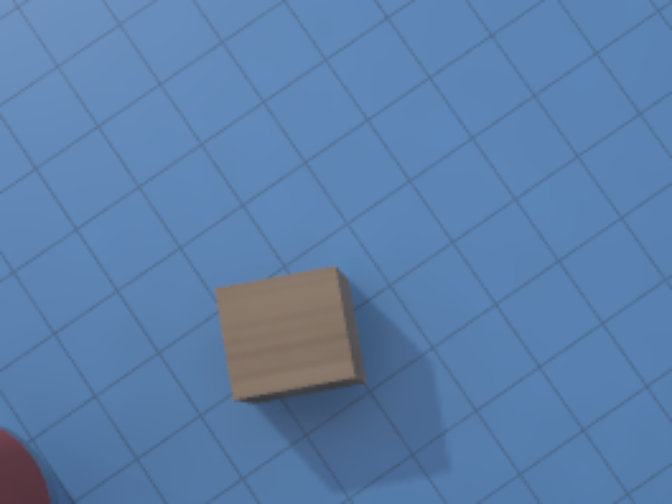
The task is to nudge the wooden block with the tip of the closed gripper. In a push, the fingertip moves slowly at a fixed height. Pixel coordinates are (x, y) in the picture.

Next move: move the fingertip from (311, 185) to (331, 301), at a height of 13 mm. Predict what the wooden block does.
It slides, and turns clockwise by about 30° (seen from above).
